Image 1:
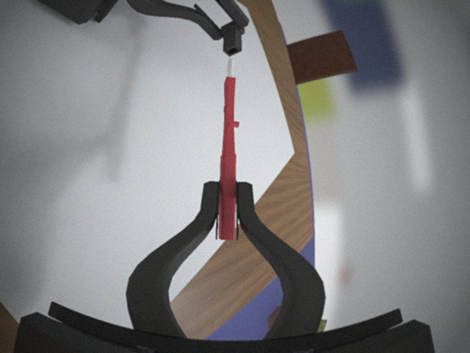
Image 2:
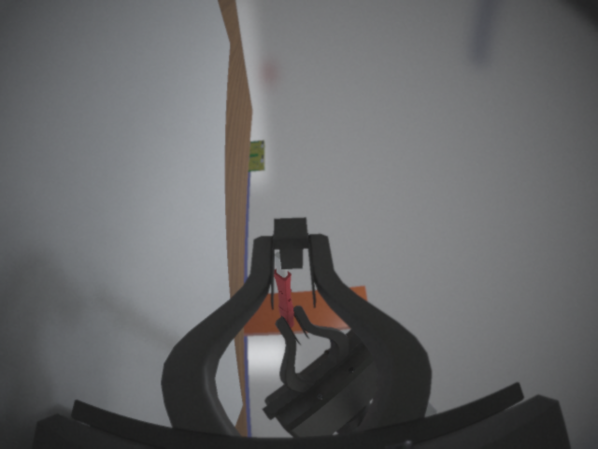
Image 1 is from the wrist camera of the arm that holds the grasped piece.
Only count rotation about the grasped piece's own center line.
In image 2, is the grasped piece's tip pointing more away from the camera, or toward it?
Toward
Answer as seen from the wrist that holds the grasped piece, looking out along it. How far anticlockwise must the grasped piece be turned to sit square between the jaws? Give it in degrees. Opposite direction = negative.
11.9
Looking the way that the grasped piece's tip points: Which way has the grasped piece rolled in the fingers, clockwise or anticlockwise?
Clockwise
